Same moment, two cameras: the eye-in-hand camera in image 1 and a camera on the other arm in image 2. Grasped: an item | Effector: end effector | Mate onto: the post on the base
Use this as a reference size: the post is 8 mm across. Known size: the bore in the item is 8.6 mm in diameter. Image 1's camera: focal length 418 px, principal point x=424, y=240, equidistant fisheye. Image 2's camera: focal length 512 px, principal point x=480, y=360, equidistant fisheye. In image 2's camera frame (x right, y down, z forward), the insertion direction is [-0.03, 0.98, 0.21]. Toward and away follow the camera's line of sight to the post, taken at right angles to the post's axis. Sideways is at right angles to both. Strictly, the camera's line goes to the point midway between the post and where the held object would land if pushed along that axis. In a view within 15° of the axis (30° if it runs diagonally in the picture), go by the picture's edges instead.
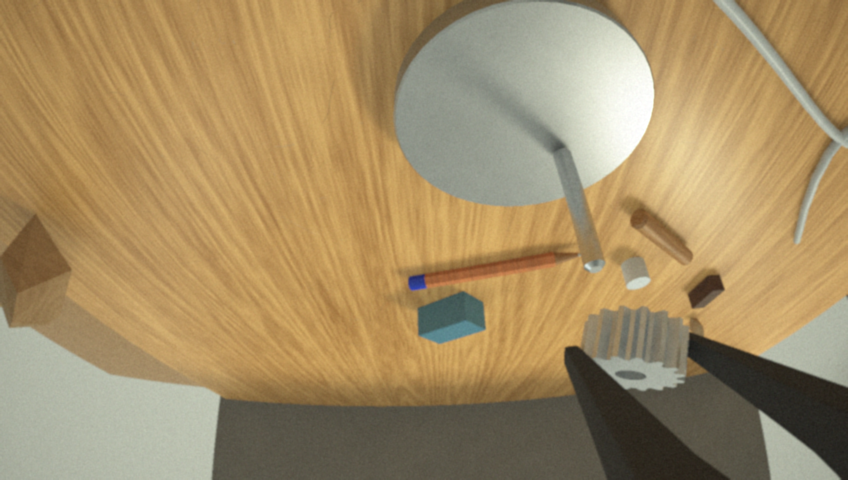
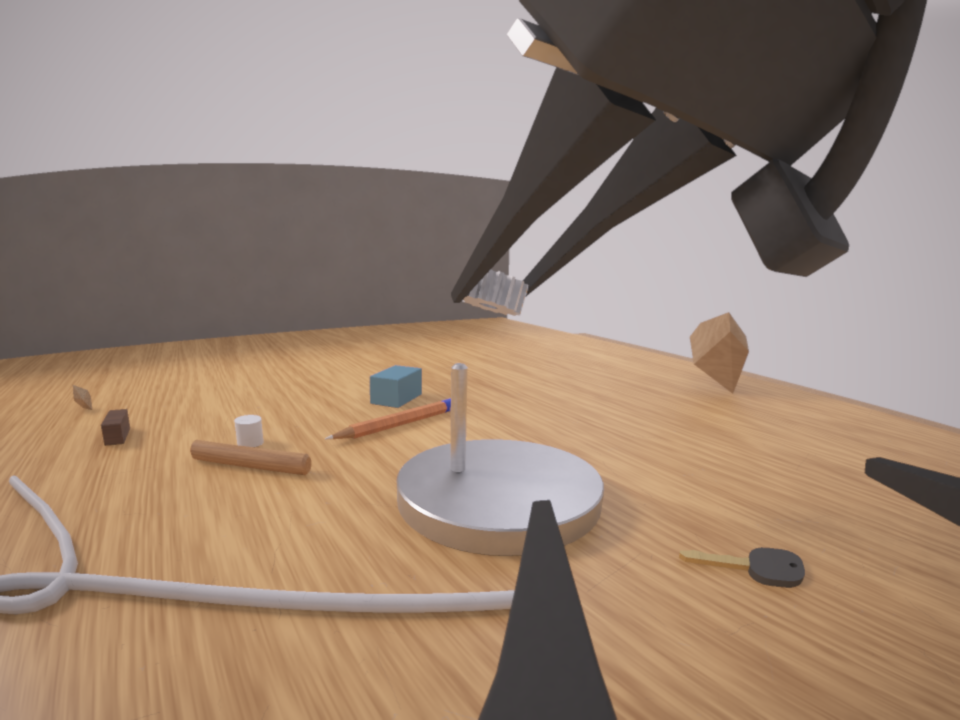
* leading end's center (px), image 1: x=636, y=329
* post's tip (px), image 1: x=595, y=269
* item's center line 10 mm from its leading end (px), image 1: x=632, y=364
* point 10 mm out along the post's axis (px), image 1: x=602, y=295
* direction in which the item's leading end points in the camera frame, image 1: [0.32, -0.83, 0.46]
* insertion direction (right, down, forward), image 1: [-0.02, -0.83, 0.56]
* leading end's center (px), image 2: x=488, y=305
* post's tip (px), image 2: x=459, y=364
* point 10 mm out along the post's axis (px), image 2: x=460, y=343
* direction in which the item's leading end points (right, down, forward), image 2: [-0.28, 0.96, -0.04]
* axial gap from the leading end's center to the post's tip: 30.4 mm
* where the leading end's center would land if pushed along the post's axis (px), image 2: x=486, y=373
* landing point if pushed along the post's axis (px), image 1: x=611, y=235
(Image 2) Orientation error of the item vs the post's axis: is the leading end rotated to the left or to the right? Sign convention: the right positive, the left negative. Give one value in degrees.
-15
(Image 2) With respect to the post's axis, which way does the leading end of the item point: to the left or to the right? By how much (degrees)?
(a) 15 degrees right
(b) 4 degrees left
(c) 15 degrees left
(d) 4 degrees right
c
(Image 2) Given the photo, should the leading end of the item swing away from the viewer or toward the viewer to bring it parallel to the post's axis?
away
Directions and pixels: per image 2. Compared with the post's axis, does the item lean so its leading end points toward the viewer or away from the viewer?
toward
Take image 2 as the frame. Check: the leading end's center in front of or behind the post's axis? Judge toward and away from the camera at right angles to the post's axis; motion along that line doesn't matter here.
in front
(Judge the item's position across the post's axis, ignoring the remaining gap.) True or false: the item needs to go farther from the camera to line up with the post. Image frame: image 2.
True
